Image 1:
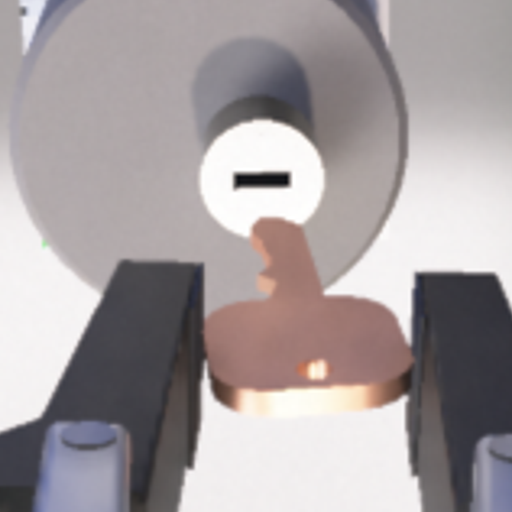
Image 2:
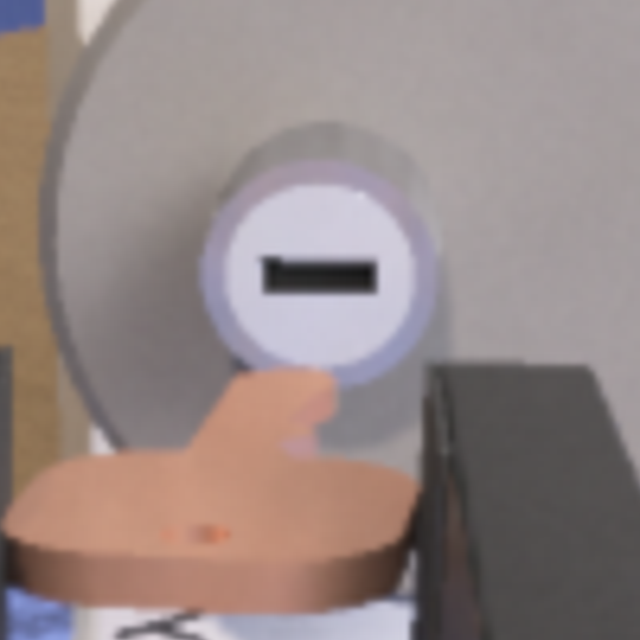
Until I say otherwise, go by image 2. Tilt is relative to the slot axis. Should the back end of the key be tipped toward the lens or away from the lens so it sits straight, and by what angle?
Away from the lens, 2°
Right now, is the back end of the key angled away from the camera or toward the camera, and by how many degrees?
Toward the camera, 2 degrees
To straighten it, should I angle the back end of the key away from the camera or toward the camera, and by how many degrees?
Away from the camera, 2 degrees
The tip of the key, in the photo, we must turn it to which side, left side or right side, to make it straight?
left
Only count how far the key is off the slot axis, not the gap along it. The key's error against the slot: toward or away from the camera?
Away
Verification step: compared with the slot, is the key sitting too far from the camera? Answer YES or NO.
YES
